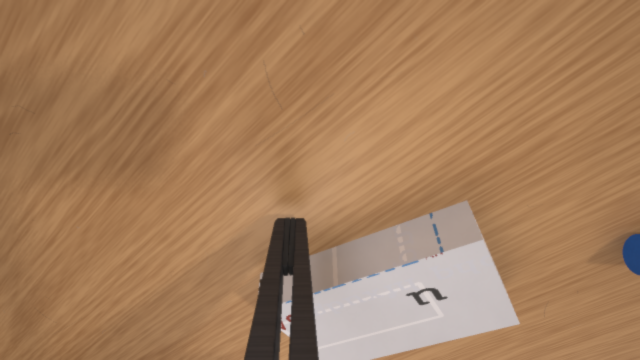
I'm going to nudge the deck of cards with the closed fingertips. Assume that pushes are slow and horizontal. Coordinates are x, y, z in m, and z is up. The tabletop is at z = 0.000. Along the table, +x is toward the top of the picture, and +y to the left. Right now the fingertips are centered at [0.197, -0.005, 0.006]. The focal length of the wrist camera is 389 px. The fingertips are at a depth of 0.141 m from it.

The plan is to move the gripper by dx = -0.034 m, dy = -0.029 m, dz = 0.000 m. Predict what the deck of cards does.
It slides along with almost no turn.

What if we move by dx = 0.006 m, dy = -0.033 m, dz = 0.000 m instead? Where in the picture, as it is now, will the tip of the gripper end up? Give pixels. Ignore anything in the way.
[382, 210]

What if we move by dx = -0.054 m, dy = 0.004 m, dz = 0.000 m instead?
[288, 301]

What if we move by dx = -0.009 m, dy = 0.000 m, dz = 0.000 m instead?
[292, 237]
